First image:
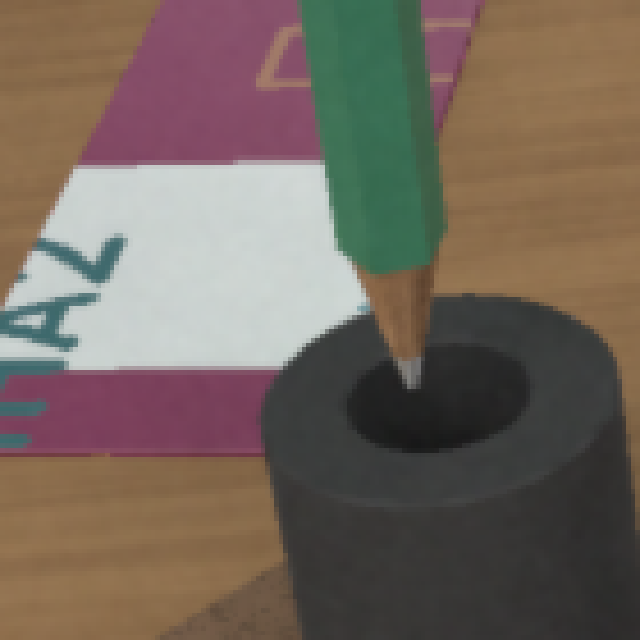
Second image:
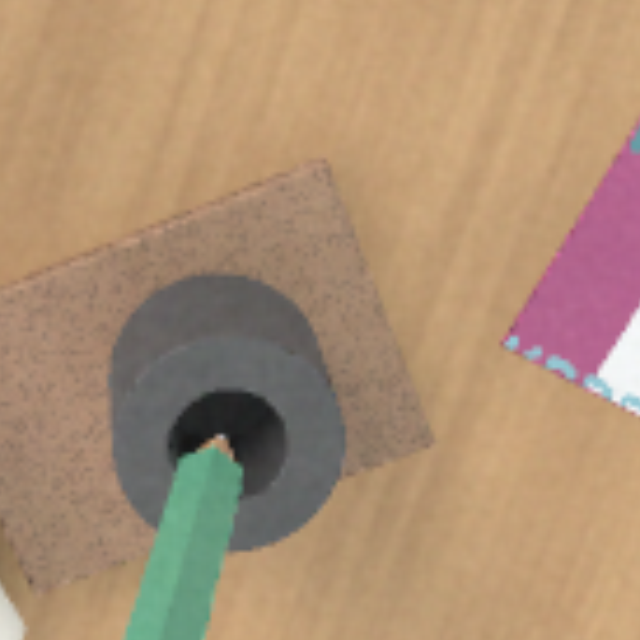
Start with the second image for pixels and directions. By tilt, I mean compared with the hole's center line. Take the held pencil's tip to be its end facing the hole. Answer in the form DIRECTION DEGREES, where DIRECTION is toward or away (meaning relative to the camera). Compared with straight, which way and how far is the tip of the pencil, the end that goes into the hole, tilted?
away 2
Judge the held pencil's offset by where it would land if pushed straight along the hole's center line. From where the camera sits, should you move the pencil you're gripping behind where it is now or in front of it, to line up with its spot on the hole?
Behind
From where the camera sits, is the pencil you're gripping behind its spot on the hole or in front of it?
In front
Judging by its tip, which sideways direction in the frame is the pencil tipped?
Right
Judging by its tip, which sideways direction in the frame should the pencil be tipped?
Left
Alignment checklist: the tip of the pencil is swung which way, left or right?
right
